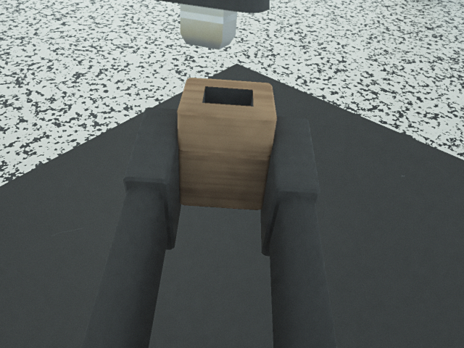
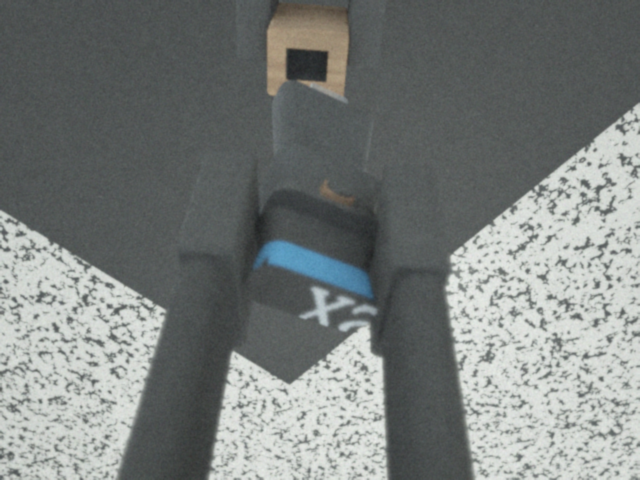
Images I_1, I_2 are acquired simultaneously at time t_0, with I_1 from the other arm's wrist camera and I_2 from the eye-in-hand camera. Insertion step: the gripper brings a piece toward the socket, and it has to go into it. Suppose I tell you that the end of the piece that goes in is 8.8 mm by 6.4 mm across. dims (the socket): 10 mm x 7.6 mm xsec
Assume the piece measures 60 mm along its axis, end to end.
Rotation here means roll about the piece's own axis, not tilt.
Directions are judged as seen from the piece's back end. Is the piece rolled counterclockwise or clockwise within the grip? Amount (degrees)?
clockwise, 23°
